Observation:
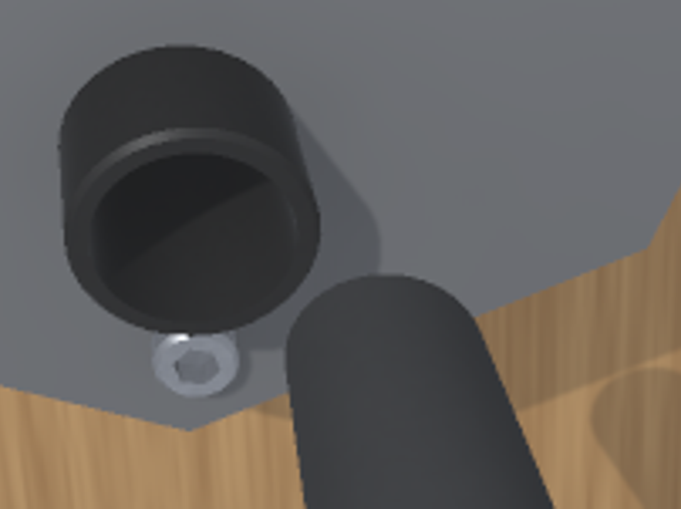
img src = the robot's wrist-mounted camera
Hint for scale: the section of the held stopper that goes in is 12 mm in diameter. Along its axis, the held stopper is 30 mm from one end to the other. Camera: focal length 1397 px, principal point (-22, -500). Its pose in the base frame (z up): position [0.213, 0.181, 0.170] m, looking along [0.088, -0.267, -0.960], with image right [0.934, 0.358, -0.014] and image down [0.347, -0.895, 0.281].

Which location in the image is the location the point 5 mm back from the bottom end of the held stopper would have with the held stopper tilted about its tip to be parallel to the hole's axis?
(410, 444)

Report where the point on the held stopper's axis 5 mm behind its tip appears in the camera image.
(406, 438)

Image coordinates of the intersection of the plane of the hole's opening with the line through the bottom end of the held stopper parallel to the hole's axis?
(347, 236)

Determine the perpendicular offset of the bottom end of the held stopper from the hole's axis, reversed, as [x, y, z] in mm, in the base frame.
[-8.6, -3.7, 0.0]

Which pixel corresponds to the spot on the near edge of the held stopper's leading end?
(366, 275)

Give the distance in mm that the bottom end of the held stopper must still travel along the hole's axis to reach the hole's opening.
9 mm

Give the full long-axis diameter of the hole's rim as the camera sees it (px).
209 px

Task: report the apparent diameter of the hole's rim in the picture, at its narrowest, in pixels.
168 px

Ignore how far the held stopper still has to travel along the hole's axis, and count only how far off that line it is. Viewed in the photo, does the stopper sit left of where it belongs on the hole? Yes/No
No

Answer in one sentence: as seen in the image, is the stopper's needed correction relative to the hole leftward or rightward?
Its needed correction is leftward.

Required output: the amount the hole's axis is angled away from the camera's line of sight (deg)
44.6°

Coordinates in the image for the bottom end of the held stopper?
(384, 359)

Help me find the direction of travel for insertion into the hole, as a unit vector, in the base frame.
[0.00, 0.00, -1.00]

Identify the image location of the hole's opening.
(193, 239)

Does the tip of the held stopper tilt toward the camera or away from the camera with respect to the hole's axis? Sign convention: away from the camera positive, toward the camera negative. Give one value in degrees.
4.6

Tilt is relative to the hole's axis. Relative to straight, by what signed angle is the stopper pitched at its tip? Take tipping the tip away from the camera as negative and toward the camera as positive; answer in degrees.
-4.6°

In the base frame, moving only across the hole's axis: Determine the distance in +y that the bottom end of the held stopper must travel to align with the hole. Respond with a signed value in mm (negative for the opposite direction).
-4

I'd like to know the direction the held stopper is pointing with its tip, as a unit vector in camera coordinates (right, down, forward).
[0.06, -0.21, 0.98]
